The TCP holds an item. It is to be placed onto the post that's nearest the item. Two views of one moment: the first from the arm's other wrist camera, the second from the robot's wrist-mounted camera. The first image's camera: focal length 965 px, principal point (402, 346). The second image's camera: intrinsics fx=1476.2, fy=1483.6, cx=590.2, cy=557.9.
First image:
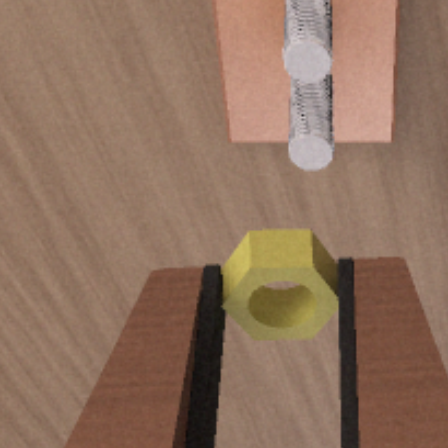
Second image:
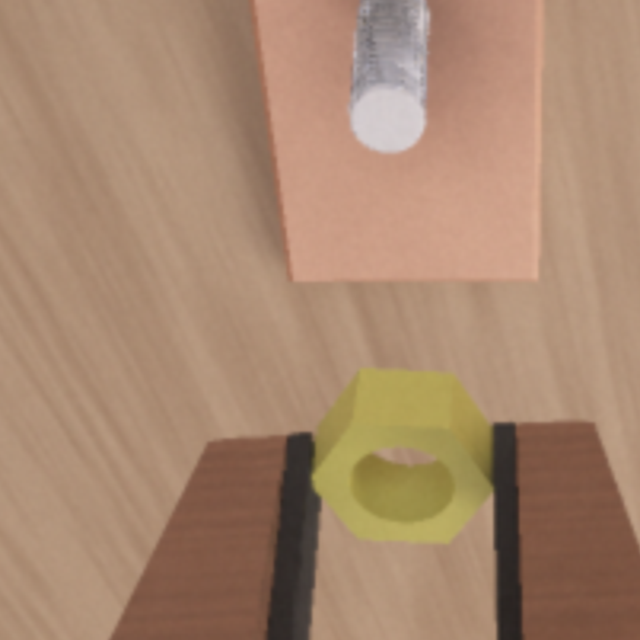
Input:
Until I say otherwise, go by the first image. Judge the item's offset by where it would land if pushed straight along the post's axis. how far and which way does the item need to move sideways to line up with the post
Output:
3.2 mm right
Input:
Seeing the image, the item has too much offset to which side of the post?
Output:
The left
